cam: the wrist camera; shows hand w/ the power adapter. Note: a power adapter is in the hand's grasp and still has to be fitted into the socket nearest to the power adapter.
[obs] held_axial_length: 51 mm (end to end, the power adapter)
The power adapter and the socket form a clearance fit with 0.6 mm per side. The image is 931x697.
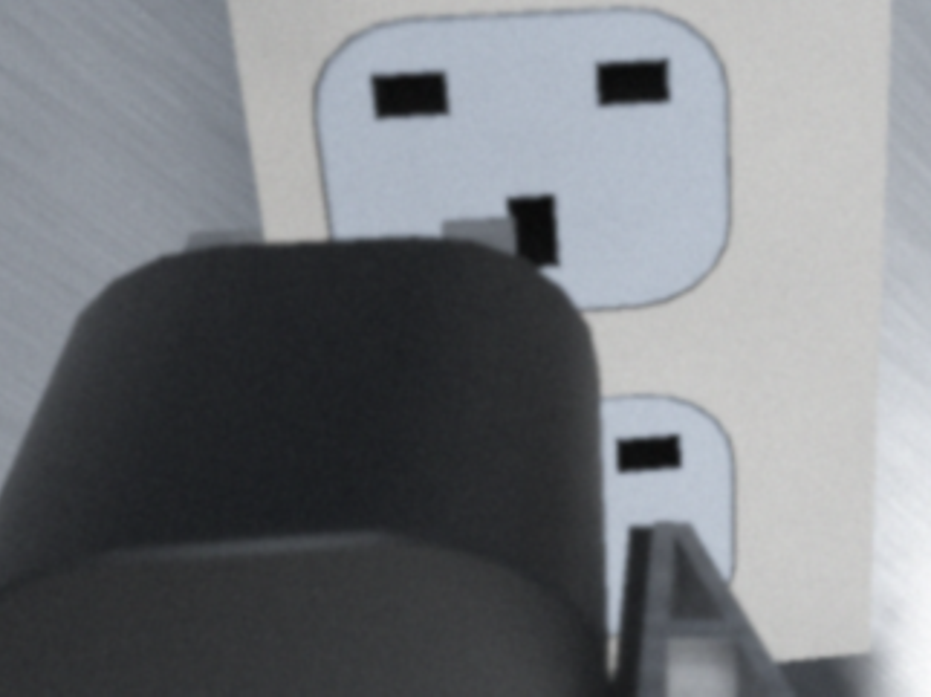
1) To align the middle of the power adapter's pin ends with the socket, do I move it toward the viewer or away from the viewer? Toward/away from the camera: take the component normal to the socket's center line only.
Toward
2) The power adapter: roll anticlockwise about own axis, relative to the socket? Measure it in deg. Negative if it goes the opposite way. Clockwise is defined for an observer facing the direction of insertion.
-1
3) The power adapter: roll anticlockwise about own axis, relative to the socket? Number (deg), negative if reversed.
-1
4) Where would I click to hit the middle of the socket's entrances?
(528, 170)
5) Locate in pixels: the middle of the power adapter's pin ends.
(365, 325)
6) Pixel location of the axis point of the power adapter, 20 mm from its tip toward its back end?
(339, 472)
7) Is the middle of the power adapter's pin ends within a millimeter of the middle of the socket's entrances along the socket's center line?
No
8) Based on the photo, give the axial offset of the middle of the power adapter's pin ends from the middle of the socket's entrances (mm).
18 mm
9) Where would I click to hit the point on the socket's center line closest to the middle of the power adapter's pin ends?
(525, 269)
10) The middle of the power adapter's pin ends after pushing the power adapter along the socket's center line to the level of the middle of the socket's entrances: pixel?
(383, 222)
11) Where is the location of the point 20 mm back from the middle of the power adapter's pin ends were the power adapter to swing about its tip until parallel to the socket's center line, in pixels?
(339, 472)
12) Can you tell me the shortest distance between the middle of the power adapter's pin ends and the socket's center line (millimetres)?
16 mm
